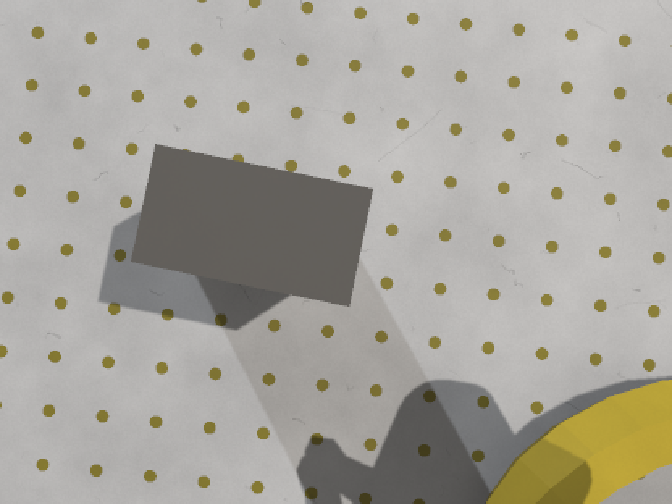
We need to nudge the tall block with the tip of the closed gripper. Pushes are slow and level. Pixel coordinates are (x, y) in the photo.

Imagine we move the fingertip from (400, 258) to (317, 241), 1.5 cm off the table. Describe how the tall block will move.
It slides along with almost no turn.

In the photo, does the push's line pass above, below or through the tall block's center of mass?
Through it

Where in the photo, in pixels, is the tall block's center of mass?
(255, 227)

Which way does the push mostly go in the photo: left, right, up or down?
left
